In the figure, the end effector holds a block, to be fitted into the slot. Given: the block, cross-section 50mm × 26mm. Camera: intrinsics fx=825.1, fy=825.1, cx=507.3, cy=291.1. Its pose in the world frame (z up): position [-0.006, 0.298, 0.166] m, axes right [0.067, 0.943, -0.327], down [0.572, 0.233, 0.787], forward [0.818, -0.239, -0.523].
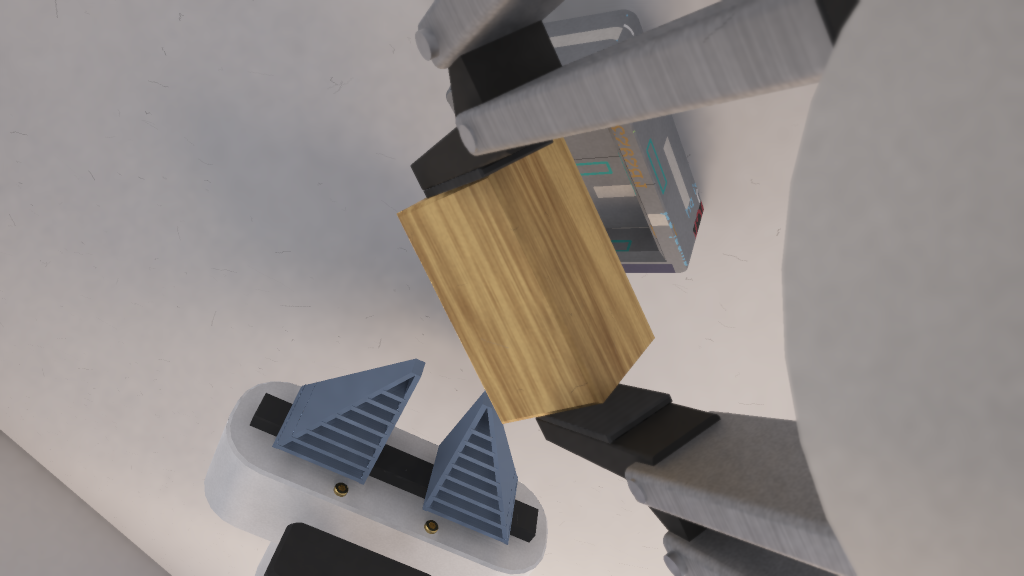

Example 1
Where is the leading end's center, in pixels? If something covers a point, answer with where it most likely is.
(563, 252)
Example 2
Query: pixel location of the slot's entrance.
(572, 188)
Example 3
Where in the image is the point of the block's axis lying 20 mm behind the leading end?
(522, 286)
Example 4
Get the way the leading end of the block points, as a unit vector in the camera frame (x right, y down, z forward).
[0.48, -0.39, 0.78]
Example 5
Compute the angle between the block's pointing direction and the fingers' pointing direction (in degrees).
57.0
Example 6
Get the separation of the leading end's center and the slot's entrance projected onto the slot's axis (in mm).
20.7
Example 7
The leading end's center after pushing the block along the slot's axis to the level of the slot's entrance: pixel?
(588, 187)
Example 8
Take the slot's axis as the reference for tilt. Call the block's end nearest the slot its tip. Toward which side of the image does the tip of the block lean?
Right
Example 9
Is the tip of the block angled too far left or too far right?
Too far right
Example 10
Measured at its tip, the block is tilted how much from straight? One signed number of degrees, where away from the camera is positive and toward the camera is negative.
+24.3°
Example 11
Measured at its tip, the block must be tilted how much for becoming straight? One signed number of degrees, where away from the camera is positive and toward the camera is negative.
-24.3°
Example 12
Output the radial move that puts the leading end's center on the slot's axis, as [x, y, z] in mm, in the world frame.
[1.4, -4.0, 0.0]
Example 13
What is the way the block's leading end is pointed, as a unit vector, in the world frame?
[0.45, 0.18, -0.87]
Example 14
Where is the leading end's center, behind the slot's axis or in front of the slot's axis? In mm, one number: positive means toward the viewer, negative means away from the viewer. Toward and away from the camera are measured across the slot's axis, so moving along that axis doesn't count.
2.3
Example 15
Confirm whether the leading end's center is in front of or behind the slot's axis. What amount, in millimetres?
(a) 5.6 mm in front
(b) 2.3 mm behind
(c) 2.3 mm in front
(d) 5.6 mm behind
c
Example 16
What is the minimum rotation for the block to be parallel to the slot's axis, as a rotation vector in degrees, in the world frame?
[-11, 27, 0]
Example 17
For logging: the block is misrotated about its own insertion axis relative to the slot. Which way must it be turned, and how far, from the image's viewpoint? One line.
clockwise 17.1 degrees
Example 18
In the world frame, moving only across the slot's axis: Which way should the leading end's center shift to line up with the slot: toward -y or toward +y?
-y
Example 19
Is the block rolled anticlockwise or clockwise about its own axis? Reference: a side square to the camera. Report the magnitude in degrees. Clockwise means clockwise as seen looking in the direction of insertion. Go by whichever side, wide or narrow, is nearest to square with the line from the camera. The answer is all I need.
16.8° clockwise
